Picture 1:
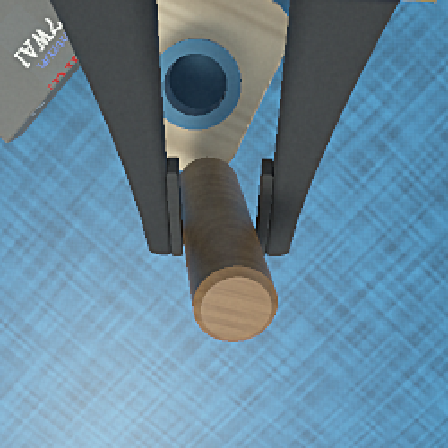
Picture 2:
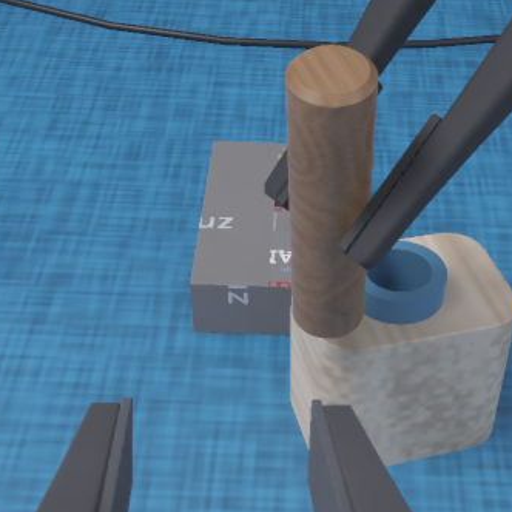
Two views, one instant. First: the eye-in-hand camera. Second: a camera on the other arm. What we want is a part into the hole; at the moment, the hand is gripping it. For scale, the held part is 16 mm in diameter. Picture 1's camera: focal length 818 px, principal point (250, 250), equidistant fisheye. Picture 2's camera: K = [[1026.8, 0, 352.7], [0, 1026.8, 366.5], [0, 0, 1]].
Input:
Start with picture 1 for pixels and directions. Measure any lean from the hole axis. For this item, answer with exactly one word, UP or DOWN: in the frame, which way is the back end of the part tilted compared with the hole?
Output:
DOWN
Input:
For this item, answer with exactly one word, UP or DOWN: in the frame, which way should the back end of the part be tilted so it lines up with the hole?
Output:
UP
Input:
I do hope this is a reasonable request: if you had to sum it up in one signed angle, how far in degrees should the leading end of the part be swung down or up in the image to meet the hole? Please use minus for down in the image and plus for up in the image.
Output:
-8°
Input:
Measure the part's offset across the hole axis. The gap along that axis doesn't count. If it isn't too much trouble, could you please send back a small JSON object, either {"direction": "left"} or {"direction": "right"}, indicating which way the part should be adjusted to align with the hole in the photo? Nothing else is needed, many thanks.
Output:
{"direction": "left"}
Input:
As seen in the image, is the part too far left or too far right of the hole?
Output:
Too far right
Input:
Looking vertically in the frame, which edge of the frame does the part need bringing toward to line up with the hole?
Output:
The top edge
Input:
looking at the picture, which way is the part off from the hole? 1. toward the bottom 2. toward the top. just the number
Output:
1
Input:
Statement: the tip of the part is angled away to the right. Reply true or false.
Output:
false
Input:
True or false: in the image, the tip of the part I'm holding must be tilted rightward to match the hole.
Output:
True
